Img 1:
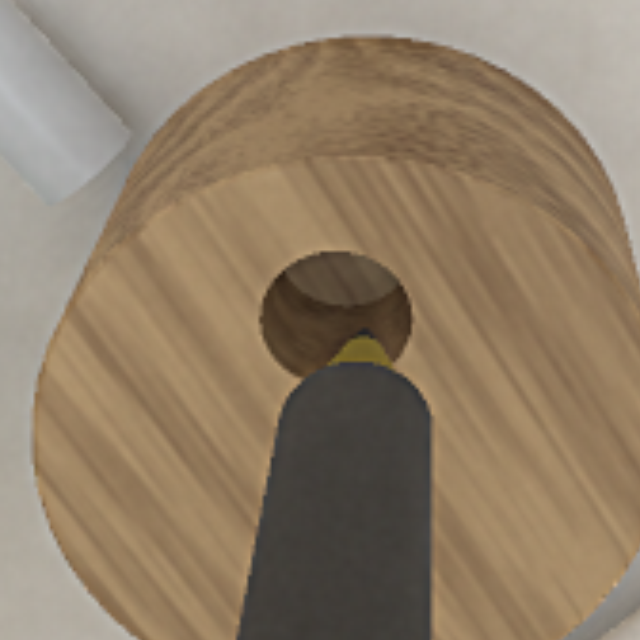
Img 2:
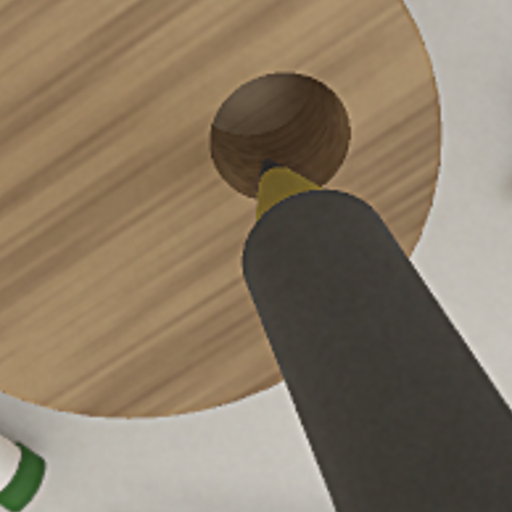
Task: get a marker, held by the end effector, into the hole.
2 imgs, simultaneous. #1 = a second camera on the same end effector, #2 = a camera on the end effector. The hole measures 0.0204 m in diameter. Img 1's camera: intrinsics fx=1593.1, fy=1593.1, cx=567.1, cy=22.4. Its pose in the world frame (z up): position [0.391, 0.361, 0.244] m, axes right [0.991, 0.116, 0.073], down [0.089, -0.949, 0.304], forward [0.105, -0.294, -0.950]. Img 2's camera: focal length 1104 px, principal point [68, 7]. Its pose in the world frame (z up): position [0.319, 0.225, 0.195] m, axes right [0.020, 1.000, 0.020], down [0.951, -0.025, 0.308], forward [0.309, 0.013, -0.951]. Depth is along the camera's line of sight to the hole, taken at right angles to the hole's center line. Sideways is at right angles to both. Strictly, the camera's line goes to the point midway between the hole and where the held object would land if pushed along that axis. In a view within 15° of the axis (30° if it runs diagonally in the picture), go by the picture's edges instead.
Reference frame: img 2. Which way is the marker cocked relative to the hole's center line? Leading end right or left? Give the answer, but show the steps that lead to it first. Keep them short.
Leading end at [267, 164]
50 mm back along its center line: [382, 381]
If it were straight, that would be at [361, 383]
The difference has a component of 19.0 px right
At about 9.92 px/mm, that's 19.0 / 9.92 = 1.9 mm
Its back end leans asin(1.9 / 50) = 2° that way, so its leading end points left
=> left
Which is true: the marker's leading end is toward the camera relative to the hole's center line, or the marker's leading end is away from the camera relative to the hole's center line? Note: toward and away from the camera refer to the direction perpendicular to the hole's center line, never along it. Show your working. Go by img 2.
Img 2: leading end at [267, 164], hole at [280, 138]
Img 1: leading end at [365, 334], hole at [336, 320]
Let g be the gap along the axis, d the offset away from img 2's camera, and s the offset to the right in img 2
s ≈ -3.2 mm
In img 2 it looks 2.6 mm out along the axis: 0.46 g + 0.89 d + 0.02 s = 2.6
In img 1 it looks 1.4 mm out along the axis: 0.48 g - 0.4 d - 0.79 s = 1.4
Solving: g = 0.1 mm, d = 2.9 mm
=> away
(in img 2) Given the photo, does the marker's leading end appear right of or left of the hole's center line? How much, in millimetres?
3.2 mm left
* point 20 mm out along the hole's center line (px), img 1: [325, 398]
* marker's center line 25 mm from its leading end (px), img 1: [355, 428]
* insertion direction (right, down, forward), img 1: [-0.07, -0.30, 0.95]
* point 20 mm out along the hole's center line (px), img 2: [312, 205]
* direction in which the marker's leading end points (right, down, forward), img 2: [-0.06, -0.31, 0.95]
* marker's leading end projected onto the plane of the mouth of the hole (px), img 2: [267, 164]
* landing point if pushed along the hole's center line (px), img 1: [365, 333]
